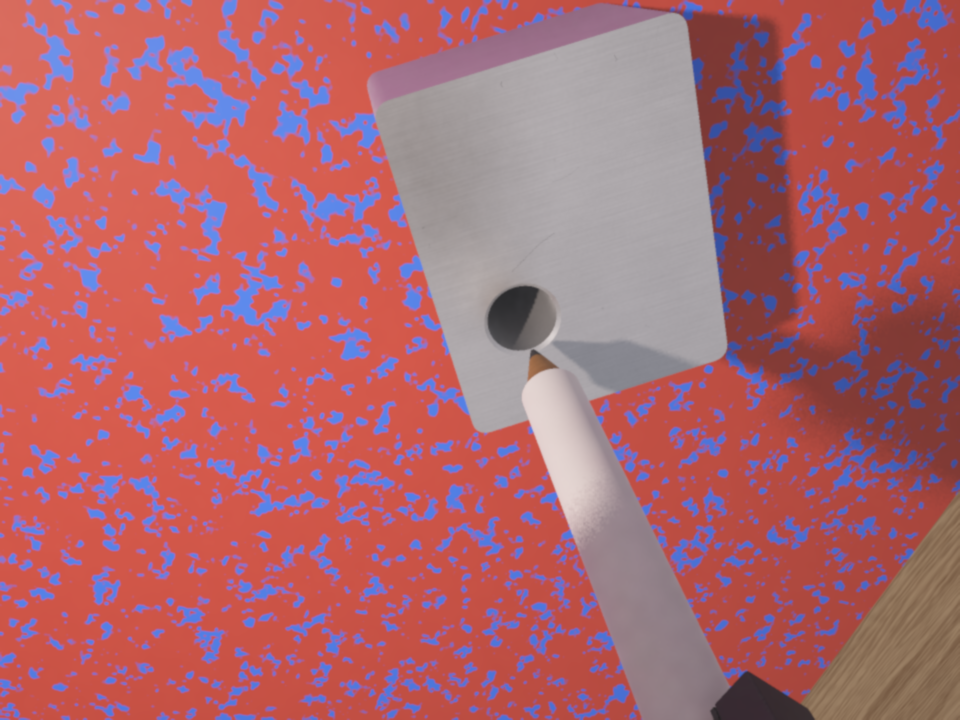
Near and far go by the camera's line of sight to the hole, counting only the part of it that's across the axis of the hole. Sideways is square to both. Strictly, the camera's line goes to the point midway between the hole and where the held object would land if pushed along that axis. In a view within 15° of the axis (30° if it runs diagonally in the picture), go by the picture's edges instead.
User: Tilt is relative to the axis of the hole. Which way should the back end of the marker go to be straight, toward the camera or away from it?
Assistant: Toward the camera, by 8°.
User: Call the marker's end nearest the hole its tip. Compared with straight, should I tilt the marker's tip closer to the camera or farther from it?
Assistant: Farther from the camera.
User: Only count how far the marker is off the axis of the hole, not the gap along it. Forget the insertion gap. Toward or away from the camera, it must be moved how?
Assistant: Toward the camera
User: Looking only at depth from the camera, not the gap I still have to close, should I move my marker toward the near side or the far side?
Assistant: Toward the near side.
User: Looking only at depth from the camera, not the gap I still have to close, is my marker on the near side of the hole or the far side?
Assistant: It's on the far side.
